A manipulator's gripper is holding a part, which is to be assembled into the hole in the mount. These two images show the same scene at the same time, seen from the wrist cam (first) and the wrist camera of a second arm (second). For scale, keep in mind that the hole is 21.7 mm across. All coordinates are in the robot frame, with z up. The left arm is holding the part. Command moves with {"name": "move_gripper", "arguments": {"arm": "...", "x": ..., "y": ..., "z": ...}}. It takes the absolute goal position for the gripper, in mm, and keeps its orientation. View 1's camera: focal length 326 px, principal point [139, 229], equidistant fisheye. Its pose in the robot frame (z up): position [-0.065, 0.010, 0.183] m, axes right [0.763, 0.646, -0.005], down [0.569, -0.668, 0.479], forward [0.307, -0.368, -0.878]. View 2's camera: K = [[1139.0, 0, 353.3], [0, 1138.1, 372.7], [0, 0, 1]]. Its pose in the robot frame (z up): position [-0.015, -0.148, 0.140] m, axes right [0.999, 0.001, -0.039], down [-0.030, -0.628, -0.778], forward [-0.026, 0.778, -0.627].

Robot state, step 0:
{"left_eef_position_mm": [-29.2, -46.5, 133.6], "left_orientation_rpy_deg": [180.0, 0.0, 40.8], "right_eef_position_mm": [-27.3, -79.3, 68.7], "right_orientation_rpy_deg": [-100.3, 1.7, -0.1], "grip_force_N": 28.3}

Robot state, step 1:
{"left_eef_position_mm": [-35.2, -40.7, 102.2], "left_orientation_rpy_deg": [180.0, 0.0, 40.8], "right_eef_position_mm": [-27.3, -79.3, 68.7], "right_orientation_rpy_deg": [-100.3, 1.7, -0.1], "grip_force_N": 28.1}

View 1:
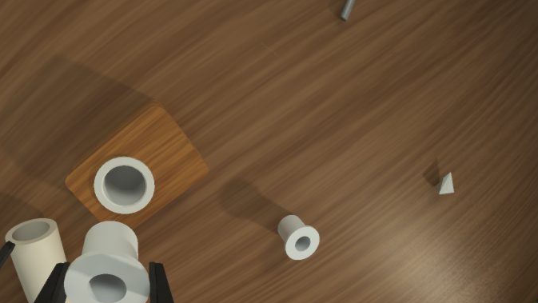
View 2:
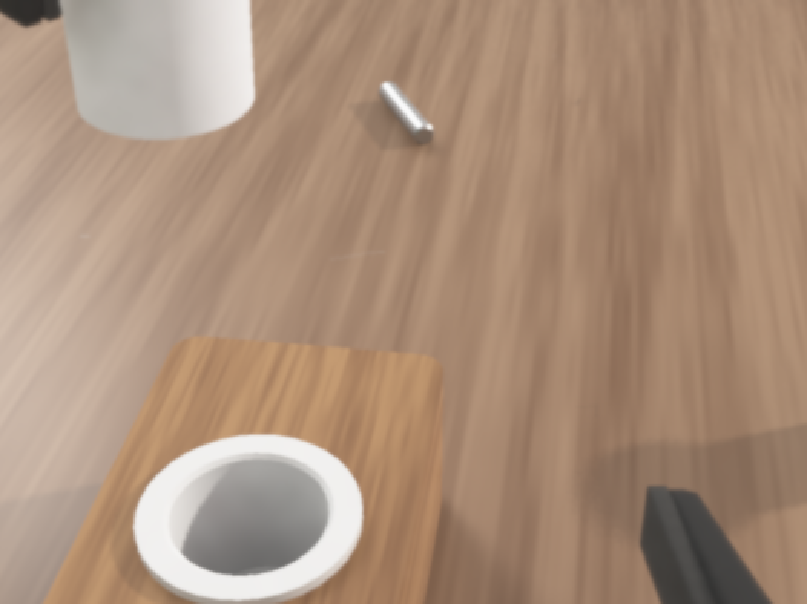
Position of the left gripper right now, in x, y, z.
[-35.2, -40.7, 102.2]
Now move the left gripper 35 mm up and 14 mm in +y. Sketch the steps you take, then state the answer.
Now at [-35.2, -40.7, 102.2]
Move by [0.0, 14.0, 35.0]
x: -35.2 + 0.0 = -35.2
y: -40.7 + 14.0 = -26.7
z: 102.2 + 35.0 = 137.2
Answer: {"name": "move_gripper", "arguments": {"arm": "left", "x": -35.2, "y": -26.7, "z": 137.2}}
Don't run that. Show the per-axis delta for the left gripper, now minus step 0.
[-6.0, 5.8, -31.4]
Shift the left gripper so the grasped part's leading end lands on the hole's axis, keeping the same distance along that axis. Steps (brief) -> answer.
Now at [-35.2, -40.7, 102.2]
Move by [2.7, -0.9, 0.0]
x: -35.2 + 2.7 = -32.5
y: -40.7 - 0.9 = -41.6
z: 102.2 + 0.0 = 102.2
Answer: {"name": "move_gripper", "arguments": {"arm": "left", "x": -32.5, "y": -41.6, "z": 102.2}}
